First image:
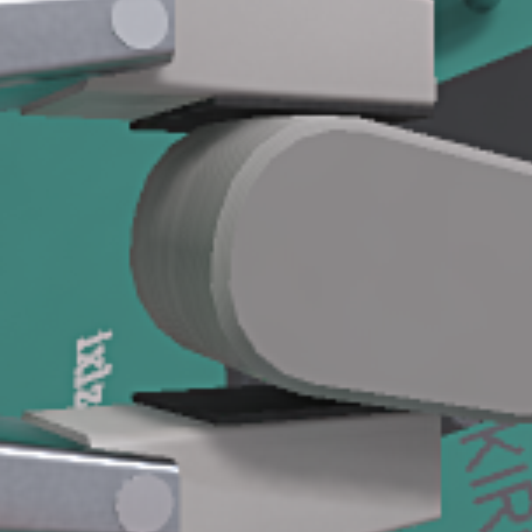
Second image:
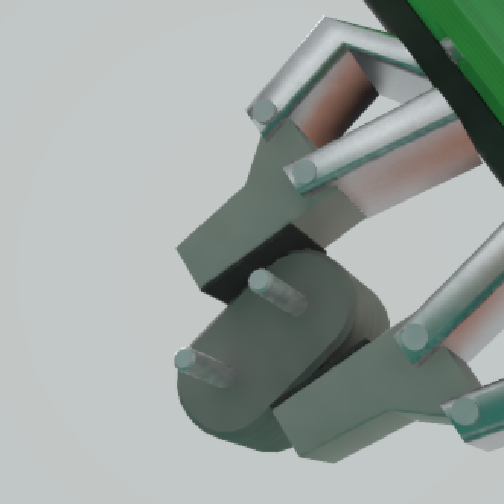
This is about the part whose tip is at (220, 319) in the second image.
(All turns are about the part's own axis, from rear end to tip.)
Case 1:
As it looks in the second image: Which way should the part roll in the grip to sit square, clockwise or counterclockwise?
clockwise

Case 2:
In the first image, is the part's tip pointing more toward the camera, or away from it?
away

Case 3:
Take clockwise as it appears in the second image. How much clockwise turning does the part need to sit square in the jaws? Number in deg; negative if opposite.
+11

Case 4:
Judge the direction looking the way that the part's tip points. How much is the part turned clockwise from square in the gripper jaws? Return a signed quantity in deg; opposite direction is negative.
+11

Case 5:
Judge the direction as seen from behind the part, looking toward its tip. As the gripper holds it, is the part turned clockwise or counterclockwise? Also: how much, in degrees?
11 deg clockwise
